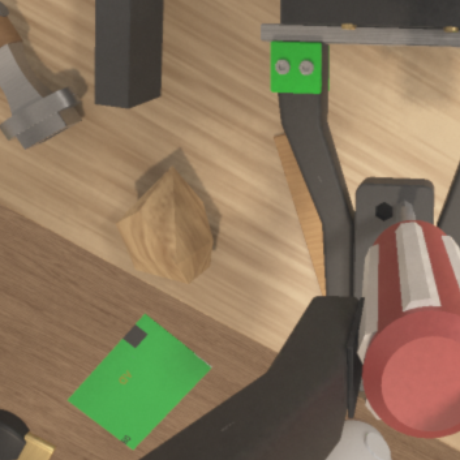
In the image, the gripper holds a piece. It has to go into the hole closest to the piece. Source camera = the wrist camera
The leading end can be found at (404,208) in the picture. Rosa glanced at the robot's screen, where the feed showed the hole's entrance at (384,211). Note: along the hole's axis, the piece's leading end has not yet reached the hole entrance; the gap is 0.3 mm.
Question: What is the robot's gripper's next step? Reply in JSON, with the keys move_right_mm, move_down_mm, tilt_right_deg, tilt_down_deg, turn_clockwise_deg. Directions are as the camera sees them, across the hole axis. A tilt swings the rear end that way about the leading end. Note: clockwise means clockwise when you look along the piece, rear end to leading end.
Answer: {"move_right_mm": -6.8, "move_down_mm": 1.1, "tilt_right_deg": -5, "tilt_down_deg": -2, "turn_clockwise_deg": 2}
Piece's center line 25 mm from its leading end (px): (407,226)
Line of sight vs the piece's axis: 12.7°
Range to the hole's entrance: 22.8 cm
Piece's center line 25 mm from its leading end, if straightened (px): (399,224)
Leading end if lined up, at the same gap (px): (384,211)
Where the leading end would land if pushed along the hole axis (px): (404,208)
